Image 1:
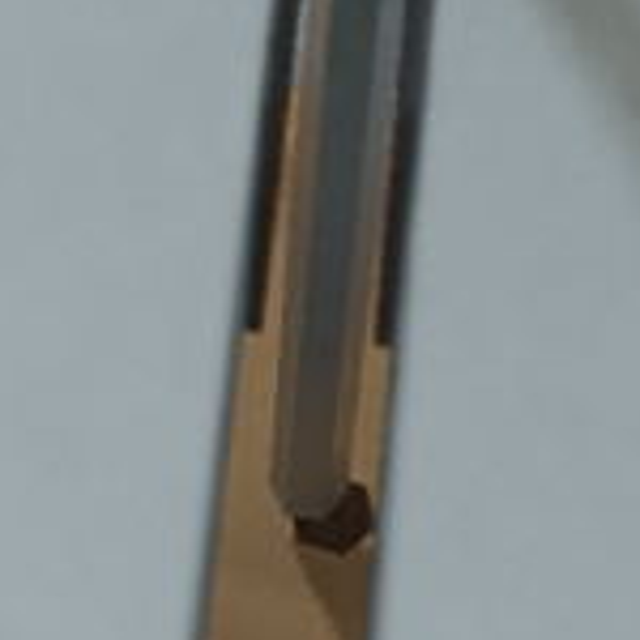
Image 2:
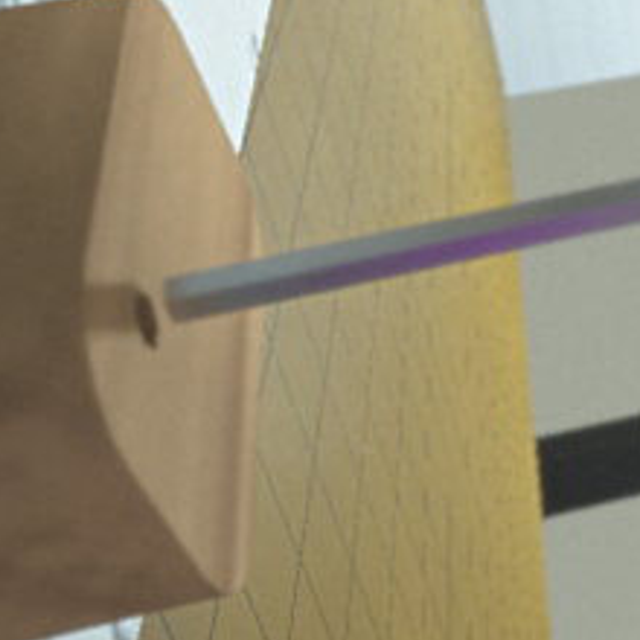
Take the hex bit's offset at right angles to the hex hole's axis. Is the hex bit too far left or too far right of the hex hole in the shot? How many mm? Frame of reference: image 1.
Left, 1.2 mm
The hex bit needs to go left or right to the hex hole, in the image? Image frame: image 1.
Right
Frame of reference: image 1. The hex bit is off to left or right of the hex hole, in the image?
Left
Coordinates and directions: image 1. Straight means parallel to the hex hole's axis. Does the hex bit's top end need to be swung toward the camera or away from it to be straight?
The top end needs to be swung away from the camera.
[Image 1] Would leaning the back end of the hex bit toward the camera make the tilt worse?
Yes
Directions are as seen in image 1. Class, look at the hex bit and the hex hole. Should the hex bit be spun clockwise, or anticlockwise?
clockwise
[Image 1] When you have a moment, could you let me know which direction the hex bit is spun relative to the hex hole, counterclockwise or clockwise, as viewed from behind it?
Counterclockwise
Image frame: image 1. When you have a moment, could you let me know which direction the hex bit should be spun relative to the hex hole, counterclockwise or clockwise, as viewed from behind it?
Clockwise
